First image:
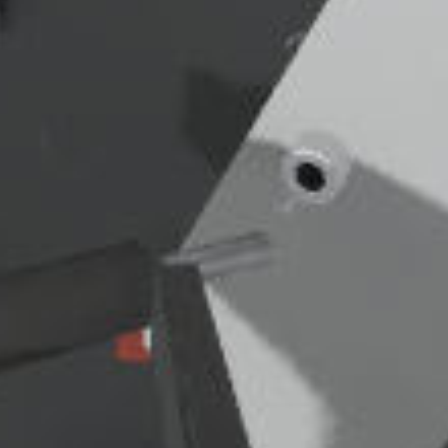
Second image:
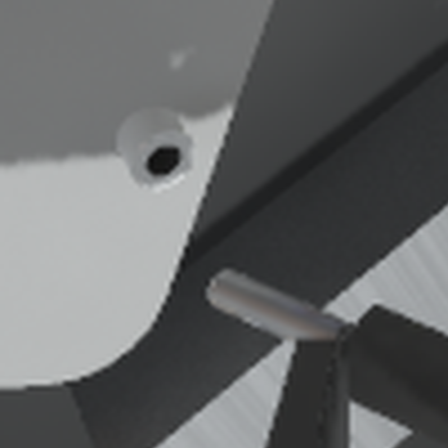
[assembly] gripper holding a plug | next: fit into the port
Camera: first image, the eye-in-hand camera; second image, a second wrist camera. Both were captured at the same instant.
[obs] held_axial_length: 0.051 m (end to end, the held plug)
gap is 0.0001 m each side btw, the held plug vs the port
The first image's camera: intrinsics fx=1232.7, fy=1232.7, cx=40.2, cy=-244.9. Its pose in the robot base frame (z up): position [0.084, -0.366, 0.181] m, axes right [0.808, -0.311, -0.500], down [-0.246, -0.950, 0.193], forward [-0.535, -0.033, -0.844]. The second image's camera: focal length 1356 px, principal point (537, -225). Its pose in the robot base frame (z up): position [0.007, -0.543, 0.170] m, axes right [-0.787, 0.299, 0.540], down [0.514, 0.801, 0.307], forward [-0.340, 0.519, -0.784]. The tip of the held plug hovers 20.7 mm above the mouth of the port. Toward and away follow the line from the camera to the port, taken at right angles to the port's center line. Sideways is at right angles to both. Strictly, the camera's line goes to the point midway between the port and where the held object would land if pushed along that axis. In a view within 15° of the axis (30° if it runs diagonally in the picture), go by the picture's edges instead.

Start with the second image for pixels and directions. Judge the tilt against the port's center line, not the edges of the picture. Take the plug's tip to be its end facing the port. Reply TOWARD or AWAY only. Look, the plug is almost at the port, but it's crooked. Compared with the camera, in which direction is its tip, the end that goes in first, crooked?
TOWARD
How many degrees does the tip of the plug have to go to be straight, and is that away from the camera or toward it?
15.6°, away from the camera
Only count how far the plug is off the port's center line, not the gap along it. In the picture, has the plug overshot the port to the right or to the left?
It has overshot to the left.
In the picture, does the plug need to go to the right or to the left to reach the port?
It needs to go to the right.
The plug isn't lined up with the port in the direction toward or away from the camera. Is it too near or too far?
Too far
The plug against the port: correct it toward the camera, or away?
toward the camera
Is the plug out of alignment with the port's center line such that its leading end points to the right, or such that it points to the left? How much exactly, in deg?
left, 28.3 deg
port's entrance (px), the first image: (310, 176)
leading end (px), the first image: (266, 247)
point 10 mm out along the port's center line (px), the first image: (285, 214)
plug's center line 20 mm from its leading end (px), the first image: (124, 287)
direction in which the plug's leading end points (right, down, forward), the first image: [0.88, -0.03, 0.48]
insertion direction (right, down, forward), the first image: [0.50, -0.19, 0.84]
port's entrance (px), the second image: (163, 160)
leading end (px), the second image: (216, 285)
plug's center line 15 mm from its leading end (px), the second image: (335, 339)
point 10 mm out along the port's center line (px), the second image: (192, 207)
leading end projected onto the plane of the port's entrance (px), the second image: (154, 179)
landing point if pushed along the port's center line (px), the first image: (320, 164)
